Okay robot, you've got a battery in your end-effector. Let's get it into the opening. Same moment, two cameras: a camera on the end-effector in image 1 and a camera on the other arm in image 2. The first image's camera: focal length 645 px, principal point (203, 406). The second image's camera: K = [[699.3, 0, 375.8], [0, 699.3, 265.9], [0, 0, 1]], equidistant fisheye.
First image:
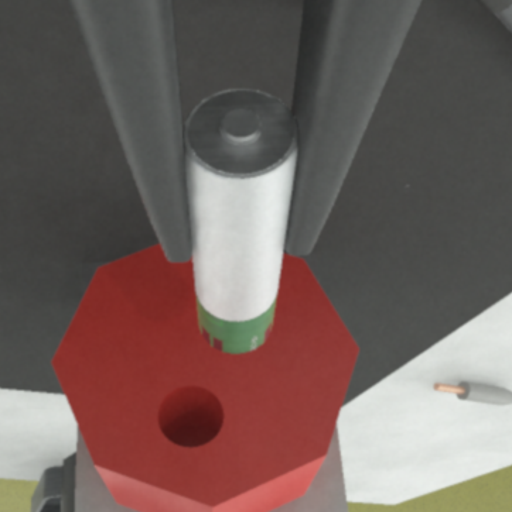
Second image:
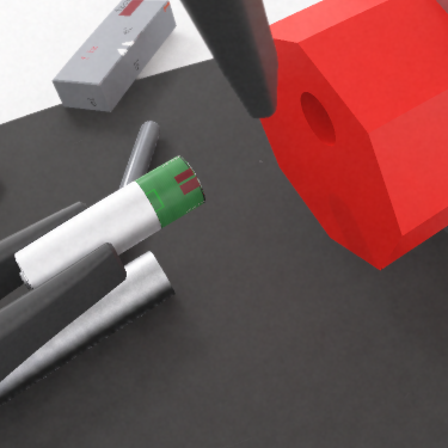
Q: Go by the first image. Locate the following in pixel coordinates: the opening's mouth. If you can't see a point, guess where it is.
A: (190, 416)
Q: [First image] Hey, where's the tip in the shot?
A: (235, 321)
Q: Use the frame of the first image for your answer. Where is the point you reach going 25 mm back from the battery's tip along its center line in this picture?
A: (237, 248)
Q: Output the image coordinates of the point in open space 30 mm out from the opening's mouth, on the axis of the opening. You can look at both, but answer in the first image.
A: (186, 362)
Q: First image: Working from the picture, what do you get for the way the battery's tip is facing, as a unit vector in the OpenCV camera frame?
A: [0.03, 0.34, 0.94]
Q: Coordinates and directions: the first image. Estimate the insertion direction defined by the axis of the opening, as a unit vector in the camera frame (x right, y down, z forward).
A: [0.01, 0.37, 0.93]
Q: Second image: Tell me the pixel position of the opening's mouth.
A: (317, 119)
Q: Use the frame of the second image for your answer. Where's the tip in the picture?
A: (192, 178)
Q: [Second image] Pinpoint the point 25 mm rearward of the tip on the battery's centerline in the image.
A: (110, 227)
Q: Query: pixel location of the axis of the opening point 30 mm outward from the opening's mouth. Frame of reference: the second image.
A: (219, 174)
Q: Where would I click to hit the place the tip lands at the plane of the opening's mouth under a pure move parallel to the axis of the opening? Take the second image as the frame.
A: (300, 117)
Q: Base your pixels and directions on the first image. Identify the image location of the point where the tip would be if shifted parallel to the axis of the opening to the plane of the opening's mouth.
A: (230, 390)
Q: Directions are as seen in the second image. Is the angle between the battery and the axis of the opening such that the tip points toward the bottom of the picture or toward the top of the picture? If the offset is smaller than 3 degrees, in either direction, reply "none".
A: none
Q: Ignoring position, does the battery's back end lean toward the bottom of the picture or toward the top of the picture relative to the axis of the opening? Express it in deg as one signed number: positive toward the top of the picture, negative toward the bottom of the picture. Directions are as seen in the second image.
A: 0
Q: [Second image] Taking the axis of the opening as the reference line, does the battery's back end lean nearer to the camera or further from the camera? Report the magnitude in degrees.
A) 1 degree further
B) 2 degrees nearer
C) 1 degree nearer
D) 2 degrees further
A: B
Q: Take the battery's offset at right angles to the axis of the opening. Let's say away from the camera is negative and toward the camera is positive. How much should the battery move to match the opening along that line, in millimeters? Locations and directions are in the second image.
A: +11 mm
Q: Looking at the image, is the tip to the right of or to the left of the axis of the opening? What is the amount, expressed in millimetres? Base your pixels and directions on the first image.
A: 10 mm right
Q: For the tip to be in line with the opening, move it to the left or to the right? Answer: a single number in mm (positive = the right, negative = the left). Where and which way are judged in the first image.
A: -10
